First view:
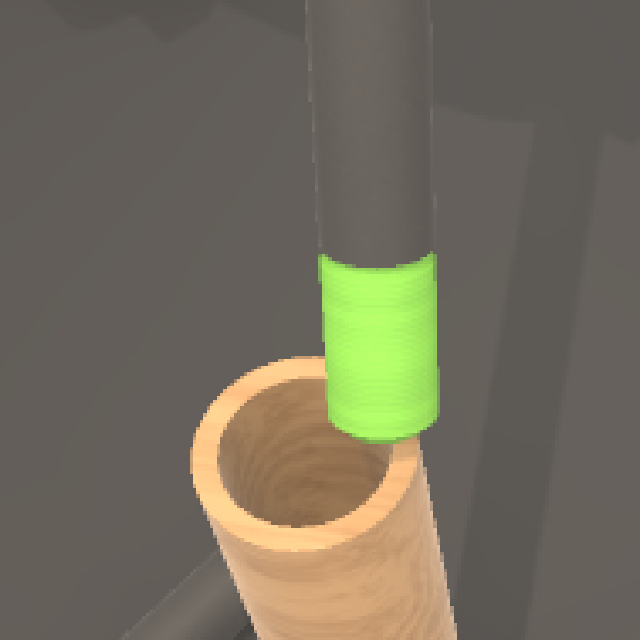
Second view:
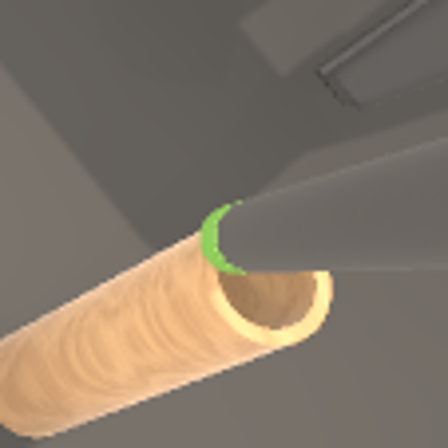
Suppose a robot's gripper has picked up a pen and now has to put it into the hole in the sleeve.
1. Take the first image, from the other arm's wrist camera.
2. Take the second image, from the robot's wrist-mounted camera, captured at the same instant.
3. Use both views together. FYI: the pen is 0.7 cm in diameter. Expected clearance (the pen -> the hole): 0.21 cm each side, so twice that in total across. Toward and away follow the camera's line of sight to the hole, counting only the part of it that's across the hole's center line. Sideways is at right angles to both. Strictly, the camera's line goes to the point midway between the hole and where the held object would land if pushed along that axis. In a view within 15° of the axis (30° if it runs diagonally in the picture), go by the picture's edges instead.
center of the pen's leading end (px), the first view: (384, 424)
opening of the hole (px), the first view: (305, 450)
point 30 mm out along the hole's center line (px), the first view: (213, 149)
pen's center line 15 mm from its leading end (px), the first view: (375, 208)
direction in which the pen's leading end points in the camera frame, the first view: [-0.04, 0.85, 0.53]
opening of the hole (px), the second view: (266, 276)
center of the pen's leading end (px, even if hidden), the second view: (234, 239)
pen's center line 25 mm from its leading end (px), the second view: (277, 232)
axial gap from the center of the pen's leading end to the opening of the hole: 1.3 mm
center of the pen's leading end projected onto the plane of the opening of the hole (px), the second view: (227, 242)
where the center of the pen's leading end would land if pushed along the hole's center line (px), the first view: (386, 435)
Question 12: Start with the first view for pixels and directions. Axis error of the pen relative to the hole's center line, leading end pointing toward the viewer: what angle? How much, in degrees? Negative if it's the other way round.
27
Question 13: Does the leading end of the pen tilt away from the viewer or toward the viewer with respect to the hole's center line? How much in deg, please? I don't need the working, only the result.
toward, 27°
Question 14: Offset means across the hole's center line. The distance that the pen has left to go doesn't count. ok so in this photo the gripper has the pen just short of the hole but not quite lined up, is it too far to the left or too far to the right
too far to the right
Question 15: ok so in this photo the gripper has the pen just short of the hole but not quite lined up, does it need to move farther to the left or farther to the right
farther to the left
